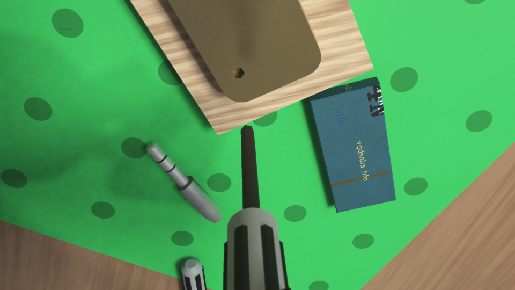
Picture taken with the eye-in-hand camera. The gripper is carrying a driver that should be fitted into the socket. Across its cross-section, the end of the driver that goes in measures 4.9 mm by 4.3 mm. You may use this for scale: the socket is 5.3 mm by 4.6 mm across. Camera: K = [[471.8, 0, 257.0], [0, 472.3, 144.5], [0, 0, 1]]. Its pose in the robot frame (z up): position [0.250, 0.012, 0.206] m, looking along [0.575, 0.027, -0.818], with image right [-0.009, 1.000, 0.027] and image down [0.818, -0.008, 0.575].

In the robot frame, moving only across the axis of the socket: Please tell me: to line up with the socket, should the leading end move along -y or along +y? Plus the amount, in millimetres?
-y, 3.4 mm
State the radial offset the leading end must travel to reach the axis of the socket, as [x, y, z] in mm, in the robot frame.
[-6.7, -3.4, 0.0]
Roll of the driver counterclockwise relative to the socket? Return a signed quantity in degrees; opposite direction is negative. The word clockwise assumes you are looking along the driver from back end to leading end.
-5
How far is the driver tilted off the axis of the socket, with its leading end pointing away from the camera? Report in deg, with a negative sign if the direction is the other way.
5
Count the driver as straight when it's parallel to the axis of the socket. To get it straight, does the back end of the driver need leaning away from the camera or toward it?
Away from the camera
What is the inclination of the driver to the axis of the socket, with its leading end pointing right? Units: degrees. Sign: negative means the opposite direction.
-1
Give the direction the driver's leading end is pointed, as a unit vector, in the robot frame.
[0.09, -0.02, -1.00]
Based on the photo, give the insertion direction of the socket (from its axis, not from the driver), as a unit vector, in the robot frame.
[0.00, 0.00, -1.00]
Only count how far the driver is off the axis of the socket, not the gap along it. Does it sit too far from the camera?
Yes.
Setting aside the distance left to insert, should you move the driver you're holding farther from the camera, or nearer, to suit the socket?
Nearer
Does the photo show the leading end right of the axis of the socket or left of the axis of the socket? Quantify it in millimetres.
right, 3.4 mm
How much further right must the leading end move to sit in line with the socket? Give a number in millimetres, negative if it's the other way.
-3.4
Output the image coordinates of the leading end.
(247, 130)
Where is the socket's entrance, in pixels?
(238, 73)
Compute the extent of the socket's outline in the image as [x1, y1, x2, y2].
[232, 67, 244, 78]
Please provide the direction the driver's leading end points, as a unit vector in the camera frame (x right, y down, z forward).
[-0.04, -0.50, 0.87]
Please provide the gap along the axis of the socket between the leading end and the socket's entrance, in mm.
32.8 mm
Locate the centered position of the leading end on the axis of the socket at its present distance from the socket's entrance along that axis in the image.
(237, 114)
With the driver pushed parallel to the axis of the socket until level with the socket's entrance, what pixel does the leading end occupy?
(246, 87)
